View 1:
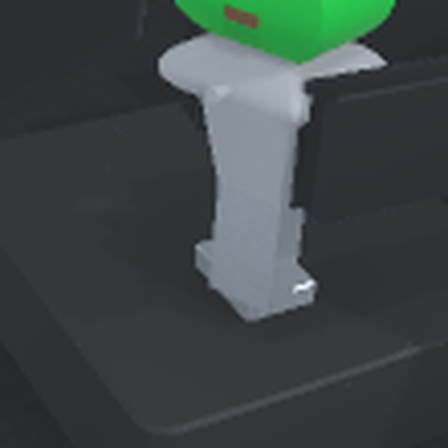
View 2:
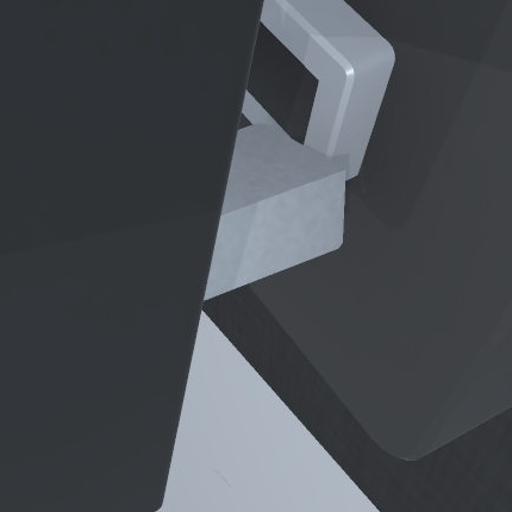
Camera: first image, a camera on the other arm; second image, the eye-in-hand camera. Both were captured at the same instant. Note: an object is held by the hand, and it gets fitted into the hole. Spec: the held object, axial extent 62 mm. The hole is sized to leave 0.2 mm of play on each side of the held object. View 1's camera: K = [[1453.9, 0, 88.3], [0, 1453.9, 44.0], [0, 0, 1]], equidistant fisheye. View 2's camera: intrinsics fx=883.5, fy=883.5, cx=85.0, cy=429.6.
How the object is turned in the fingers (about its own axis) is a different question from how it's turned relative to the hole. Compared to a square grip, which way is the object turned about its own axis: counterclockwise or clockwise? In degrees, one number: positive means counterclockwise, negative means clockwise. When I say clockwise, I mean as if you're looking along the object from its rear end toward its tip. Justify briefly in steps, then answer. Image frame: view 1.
Across its tip, its midline runs from x=223, y=279 to x=279, y=305
Square in the fingers, that would run from x=232, y=275 to x=269, y=310
So it's rolled about 22° counterclockwise
Answer: 22
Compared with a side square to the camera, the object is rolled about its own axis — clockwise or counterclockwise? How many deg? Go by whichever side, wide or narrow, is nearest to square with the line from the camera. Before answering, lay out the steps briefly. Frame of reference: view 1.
Across its tip, its midline runs from x=223, y=279 to x=279, y=305
Square to the camera, that would run from x=215, y=288 to x=285, y=296
So it's rolled about 33° clockwise
Answer: 33 degrees clockwise
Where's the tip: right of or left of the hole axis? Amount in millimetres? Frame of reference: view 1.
0.2 mm left
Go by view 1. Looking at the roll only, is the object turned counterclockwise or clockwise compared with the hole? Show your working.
Across its tip, its midline runs from x=223, y=279 to x=279, y=305
Matched to the hole, that would run from x=232, y=275 to x=269, y=310
So it's rolled about 22° counterclockwise
Answer: counterclockwise
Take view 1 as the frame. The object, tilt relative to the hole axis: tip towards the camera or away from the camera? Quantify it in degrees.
5 degrees towards
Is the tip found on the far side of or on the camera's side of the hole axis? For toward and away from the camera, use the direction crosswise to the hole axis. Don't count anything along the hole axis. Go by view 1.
camera's side
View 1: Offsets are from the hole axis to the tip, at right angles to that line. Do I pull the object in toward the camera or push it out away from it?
Push it out away from the camera, 9.8 mm.
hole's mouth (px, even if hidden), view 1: x=255, y=262
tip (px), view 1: x=250, y=292
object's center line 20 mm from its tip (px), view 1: x=262, y=186
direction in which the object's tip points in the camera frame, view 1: [-0.04, 0.92, 0.38]
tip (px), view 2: x=303, y=181
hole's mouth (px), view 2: x=266, y=70
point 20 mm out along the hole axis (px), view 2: x=58, y=161
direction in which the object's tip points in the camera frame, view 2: [0.90, -0.37, 0.21]
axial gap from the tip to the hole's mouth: 0.6 mm
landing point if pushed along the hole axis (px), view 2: x=308, y=179
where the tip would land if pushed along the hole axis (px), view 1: x=250, y=295
